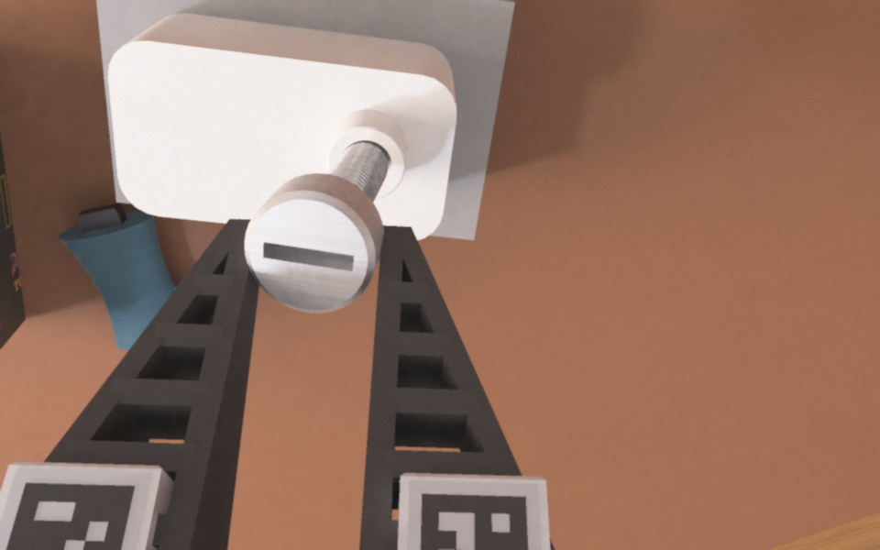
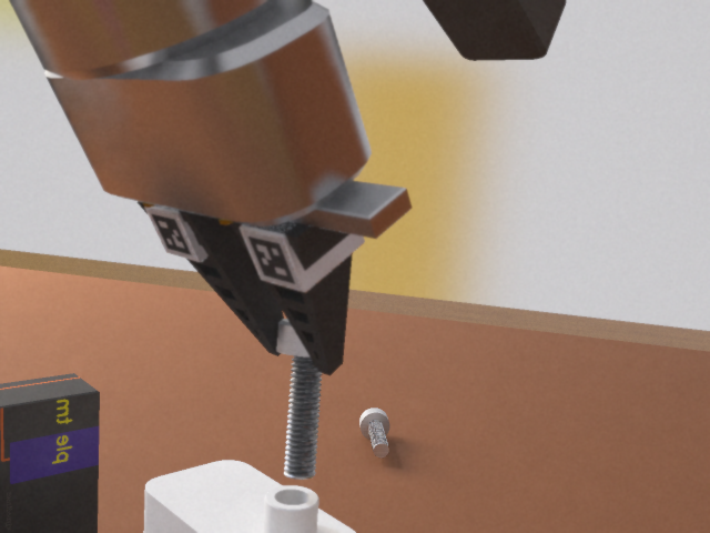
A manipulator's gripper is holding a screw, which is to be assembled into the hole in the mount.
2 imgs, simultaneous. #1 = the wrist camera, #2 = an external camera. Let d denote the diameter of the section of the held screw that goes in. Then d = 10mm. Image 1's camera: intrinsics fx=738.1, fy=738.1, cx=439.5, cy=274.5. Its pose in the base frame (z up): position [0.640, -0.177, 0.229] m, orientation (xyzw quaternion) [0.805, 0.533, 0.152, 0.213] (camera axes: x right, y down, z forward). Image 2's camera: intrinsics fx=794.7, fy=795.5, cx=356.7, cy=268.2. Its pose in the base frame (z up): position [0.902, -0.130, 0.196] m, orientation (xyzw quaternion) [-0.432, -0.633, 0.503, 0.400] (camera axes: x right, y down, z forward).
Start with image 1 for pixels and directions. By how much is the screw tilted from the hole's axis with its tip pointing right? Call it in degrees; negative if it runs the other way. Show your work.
Tip at (364, 165)
30 mm back along its center line: (333, 215)
If it were straight, that would be at (351, 234)
The difference has a component of 21.3 px left
At about 6.15 px/mm, that's 21.3 / 6.15 = 3.5 mm
Its rear end leans asin(3.5 / 30) = 7° that way, so its tip points right
Final answer: 7
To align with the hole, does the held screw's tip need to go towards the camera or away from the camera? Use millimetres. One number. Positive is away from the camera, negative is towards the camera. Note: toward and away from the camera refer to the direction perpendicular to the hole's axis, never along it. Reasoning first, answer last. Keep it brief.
Image 1: tip at (364, 165), hole at (366, 165)
Image 2: tip at (299, 474), hole at (292, 497)
Let g be the gap along the axis, d the offset away from image 1's camera, and s the offset to the right in image 1
s ≈ -0.3 mm
In image 1 it looks 0.2 mm out along the axis: 0.38 g + 0.93 d = 0.2
In image 2 it looks 6.6 mm out along the axis: 0.9 g - 0.25 d - 0.37 s = 6.6
Solving: g = 6.5 mm, d = -2.5 mm
Final answer: 2.5
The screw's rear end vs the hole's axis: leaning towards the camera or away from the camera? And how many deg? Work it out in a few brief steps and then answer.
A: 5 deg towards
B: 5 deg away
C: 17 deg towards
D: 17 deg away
Tip at (364, 165)
30 mm back along its center line: (333, 215)
If it were straight, that would be at (351, 234)
The difference has a component of 13.8 px towards the camera
At about 5.43 px/mm, that's 13.8 / 5.43 = 2.5 mm
Its rear end leans asin(2.5 / 30) = 5° that way, so its tip points away from the camera
Final answer: A
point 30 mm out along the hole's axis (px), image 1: (354, 229)
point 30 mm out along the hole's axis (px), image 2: (297, 403)
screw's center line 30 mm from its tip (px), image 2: (306, 377)
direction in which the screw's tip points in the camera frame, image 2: [-0.07, 1.00, 0.03]
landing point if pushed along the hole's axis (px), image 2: (298, 494)
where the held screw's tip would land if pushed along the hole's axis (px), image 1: (366, 153)
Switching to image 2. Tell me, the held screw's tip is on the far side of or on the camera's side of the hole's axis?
far side
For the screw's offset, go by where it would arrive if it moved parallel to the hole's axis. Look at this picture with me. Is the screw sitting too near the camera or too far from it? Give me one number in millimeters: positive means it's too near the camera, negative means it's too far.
-1.6 mm
